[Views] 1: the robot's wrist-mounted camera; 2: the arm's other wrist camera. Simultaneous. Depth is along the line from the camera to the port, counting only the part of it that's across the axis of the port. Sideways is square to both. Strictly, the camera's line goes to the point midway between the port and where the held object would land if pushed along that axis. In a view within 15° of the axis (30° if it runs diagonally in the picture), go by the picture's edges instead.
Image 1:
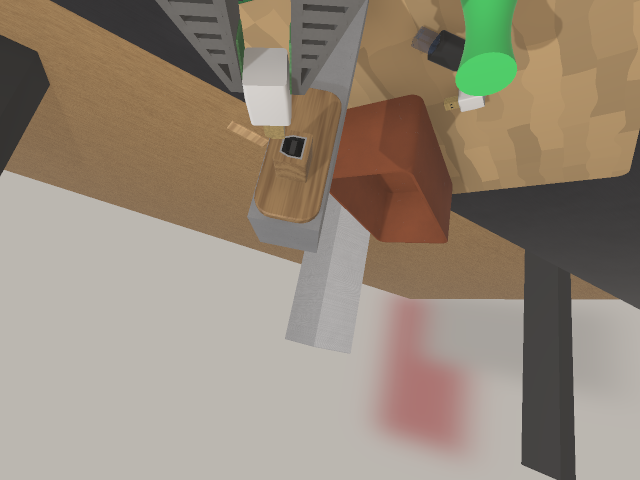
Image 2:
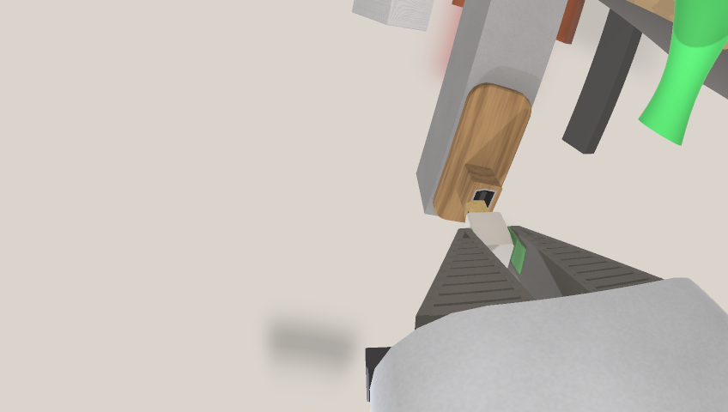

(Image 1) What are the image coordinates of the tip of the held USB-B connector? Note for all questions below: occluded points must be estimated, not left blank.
(275, 130)
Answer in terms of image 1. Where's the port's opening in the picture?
(292, 146)
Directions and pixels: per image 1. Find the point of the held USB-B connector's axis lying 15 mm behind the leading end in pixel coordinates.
(270, 102)
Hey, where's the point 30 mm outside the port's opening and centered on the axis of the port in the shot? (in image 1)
(288, 92)
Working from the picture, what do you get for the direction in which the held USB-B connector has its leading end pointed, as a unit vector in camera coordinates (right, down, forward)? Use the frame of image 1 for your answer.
[-0.04, 0.28, 0.96]
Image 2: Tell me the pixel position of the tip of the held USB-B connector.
(473, 208)
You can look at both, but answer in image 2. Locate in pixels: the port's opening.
(482, 198)
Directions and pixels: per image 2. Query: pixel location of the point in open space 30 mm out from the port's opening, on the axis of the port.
(502, 245)
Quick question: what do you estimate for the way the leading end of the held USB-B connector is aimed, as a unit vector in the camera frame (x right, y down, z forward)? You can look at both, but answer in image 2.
[0.02, -0.57, 0.82]
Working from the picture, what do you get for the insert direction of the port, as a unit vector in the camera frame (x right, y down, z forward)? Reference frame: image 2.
[0.02, -0.57, 0.82]
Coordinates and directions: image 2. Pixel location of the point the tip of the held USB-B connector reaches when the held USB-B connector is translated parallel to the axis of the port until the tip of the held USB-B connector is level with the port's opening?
(469, 196)
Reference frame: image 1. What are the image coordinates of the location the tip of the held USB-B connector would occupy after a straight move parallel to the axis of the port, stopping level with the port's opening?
(277, 143)
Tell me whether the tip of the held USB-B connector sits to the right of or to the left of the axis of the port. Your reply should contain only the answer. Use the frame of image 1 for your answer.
left
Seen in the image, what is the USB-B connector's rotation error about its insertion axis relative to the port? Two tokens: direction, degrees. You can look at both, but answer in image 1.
anticlockwise 12
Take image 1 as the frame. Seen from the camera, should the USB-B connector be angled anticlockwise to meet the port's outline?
No
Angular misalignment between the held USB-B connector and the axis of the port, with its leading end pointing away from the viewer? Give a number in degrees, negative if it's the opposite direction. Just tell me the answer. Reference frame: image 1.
0
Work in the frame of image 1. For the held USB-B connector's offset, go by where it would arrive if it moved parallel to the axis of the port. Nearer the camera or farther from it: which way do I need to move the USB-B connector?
Nearer the camera.
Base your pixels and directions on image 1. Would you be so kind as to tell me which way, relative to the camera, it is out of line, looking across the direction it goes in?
Away from the camera
